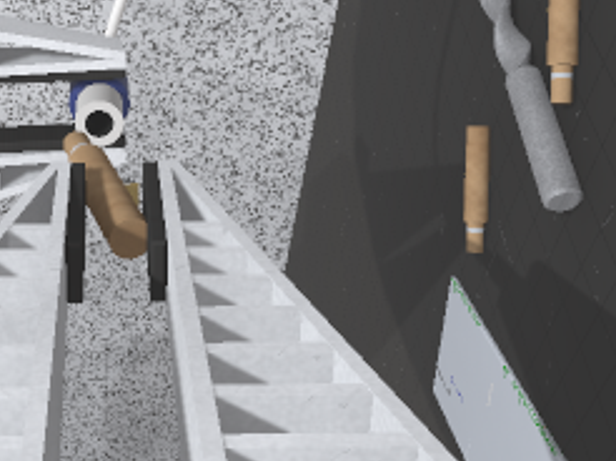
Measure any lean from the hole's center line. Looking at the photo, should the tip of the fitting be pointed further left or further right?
It should be pointed further right.
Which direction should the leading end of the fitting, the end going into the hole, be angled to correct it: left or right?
right
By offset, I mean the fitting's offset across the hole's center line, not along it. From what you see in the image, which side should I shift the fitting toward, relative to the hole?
The right
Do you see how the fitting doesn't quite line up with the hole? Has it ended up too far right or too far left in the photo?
It's ended up too far left.
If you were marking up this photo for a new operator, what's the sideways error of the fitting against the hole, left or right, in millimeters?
Left, 4.2 mm
